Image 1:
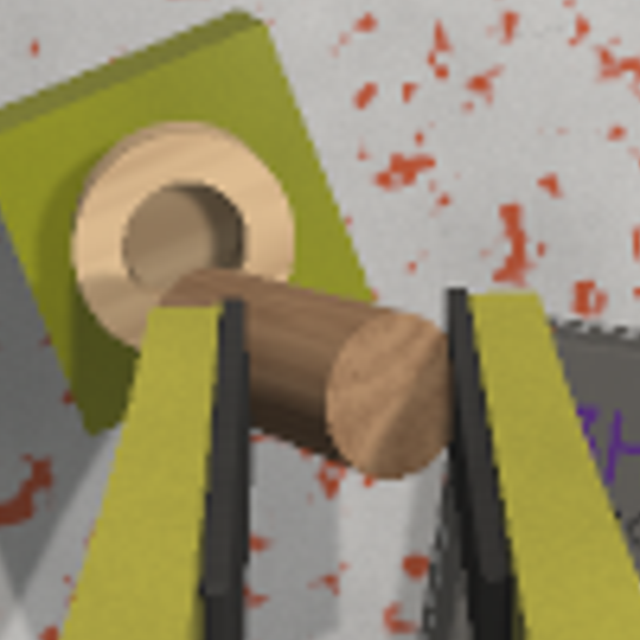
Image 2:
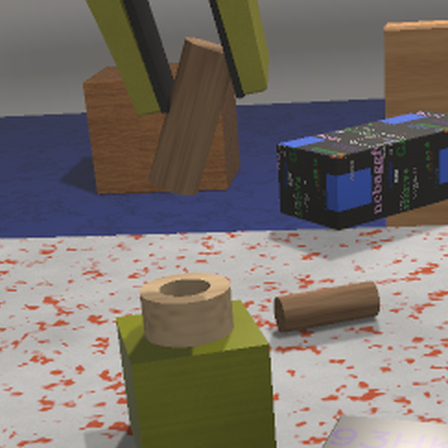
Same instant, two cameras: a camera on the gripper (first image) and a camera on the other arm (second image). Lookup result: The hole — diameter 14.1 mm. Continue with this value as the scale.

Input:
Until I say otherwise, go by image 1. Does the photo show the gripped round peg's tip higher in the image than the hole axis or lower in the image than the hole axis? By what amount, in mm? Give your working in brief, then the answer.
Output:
Tip at [210, 335], hole at [185, 244]
Gap along the axis ≈ 28.6 mm
Pushed straight in, it lands at [190, 278]
Its miss has a component of 34.0 px toward the bottom of the picture
Scale that way ≈ 9.1 px/mm
Offset = 34.0 / 9.1 = 3.7 mm
Answer: 3.7 mm lower

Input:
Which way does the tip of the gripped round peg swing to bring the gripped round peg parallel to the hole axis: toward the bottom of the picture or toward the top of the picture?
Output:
up
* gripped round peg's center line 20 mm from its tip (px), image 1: [306, 366]
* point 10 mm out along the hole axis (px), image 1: [191, 261]
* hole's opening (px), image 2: [184, 287]
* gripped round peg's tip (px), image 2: [173, 186]
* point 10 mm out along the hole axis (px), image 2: [181, 251]
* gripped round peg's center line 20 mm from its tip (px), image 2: [194, 109]
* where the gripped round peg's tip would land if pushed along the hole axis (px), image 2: [184, 292]
